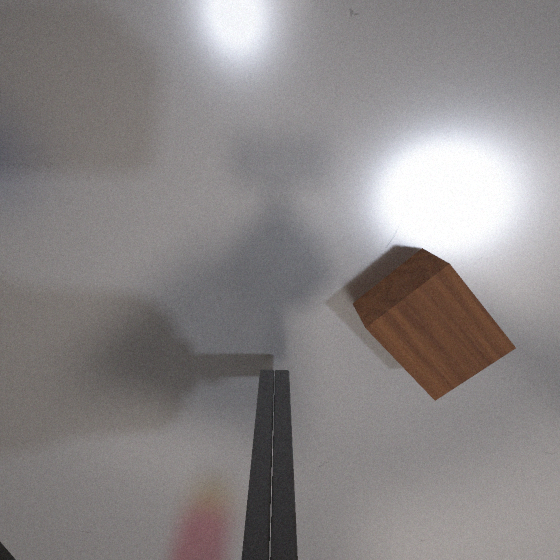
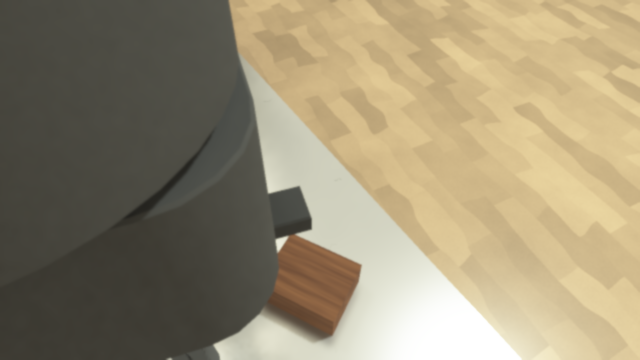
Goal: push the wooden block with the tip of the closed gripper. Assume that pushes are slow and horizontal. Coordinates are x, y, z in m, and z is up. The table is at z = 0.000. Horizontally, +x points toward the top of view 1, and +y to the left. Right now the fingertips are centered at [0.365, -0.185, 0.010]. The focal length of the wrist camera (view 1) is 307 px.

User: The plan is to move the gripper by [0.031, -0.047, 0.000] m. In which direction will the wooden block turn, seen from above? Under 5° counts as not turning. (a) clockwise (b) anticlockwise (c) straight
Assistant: a
